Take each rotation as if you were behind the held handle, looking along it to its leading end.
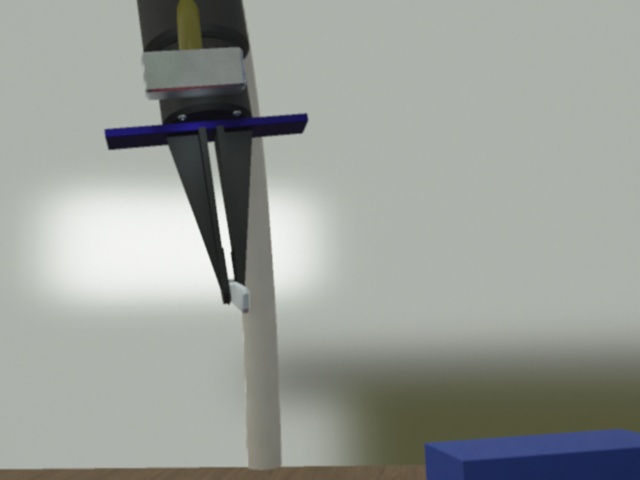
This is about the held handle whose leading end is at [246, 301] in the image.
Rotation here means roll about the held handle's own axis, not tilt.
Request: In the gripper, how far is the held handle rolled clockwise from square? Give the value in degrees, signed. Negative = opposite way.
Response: -7

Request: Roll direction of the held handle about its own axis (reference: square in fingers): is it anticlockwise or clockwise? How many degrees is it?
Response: anticlockwise, 7°
